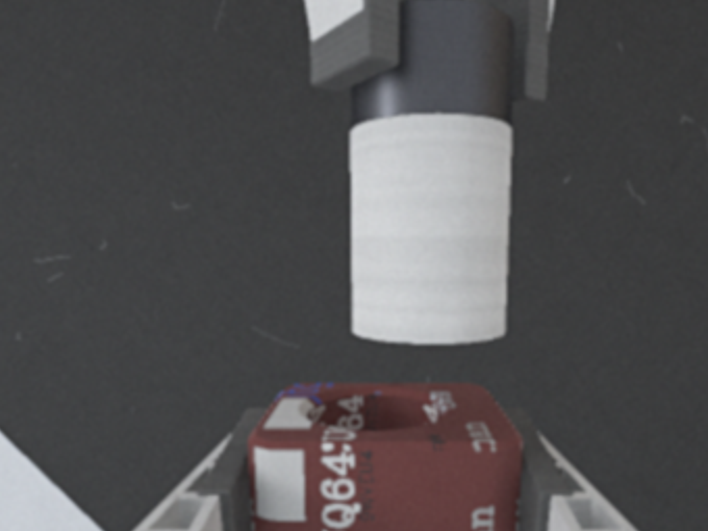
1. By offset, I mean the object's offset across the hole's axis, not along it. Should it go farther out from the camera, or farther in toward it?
Farther out from the camera, 16 mm.
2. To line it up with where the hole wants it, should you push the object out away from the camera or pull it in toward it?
Push out
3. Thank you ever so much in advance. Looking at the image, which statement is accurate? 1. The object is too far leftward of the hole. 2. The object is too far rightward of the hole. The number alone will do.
2
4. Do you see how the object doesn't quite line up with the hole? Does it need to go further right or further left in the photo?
It needs to go further left.
